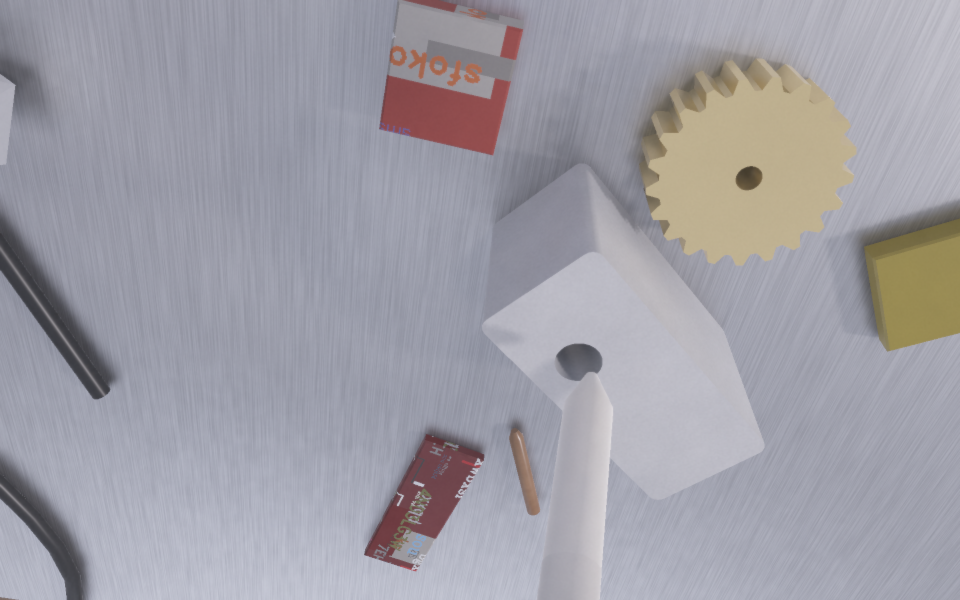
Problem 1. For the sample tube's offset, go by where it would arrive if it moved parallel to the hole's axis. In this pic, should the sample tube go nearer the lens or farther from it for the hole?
Farther

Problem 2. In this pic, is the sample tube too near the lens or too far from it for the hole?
Too near

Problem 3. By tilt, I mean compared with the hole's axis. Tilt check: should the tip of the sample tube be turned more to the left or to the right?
left

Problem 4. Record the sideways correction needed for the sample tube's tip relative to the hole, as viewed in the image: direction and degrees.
Left, 8.3°

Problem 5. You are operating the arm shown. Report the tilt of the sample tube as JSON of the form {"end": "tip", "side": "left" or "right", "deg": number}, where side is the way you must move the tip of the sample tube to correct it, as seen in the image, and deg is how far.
{"end": "tip", "side": "left", "deg": 8.3}

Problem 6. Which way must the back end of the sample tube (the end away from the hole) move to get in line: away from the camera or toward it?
Toward it

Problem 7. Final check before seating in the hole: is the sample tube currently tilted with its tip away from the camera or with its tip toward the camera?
It is tilted with its tip 7.7° toward the camera.

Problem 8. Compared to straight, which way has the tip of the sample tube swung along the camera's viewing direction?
Toward the camera

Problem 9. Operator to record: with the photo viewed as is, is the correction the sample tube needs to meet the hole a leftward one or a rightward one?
Leftward
